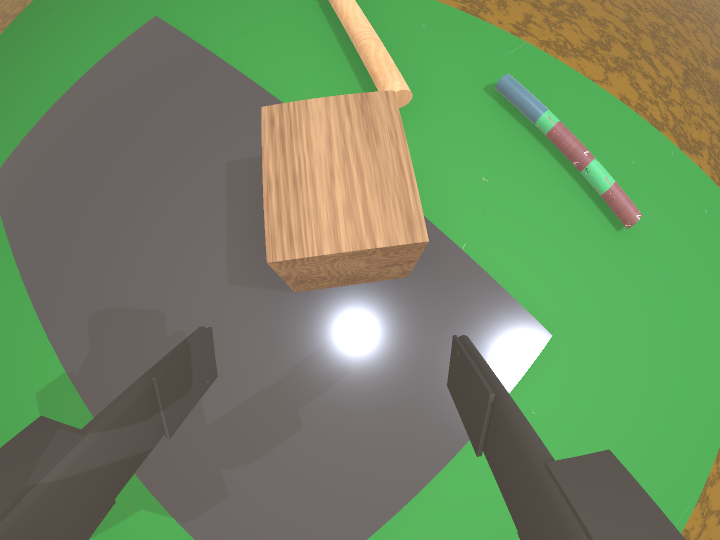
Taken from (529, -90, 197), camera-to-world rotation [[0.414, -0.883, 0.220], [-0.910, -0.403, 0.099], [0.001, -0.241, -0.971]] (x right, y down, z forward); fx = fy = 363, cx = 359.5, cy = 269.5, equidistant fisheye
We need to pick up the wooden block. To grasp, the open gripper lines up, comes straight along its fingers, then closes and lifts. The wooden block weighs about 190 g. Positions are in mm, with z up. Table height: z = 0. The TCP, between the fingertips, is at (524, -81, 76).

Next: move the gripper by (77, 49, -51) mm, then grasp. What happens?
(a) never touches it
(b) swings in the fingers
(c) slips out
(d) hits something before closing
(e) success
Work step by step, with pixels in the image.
Open fingertips: (244, 185) and (392, 186)
Their height above the table: 25 mm
Way in: a finger hits the wooden block at (402, 204).
Answer: d
